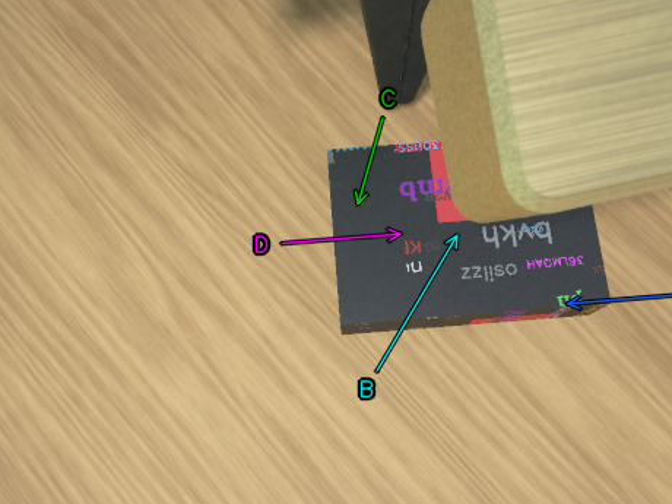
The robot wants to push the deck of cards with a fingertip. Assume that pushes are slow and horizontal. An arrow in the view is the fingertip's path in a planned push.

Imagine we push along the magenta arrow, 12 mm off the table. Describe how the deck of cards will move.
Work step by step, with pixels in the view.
The push goes from (281, 243) to (400, 234).
In the view, it goes mostly right.
The center of mass is at (458, 233). Projected to the push's height, it's at (460, 229).
The push's line passes through the center of mass.
Pushing right, through the center of mass, slides it with almost no turn.
Answer: It slides along with almost no turn.
